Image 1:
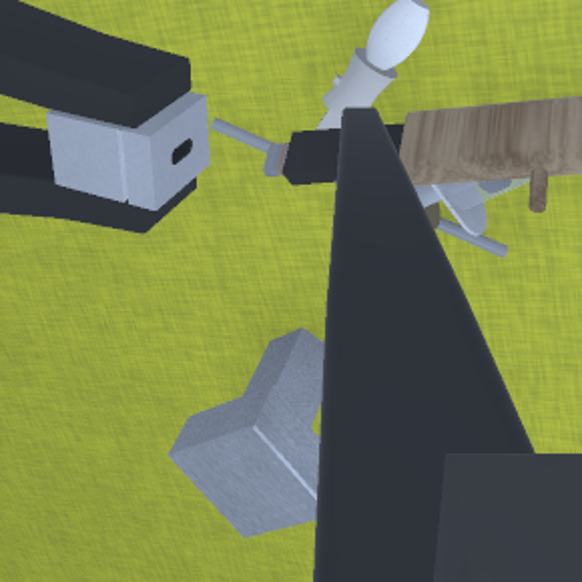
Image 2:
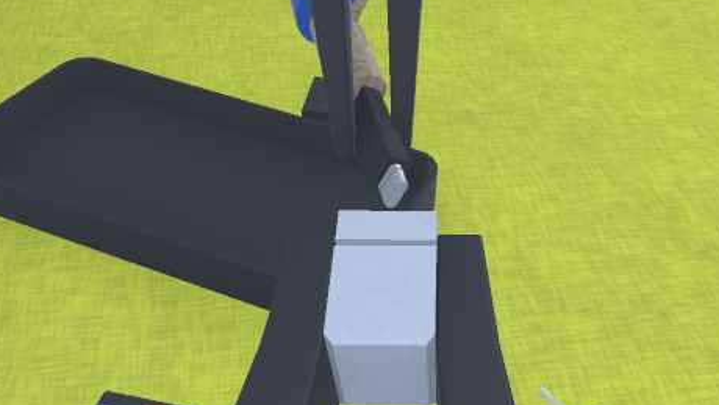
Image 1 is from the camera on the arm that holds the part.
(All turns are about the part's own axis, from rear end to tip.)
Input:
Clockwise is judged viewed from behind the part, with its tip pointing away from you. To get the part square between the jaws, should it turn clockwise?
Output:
Yes

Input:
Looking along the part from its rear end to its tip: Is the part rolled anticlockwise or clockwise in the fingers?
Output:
Anticlockwise
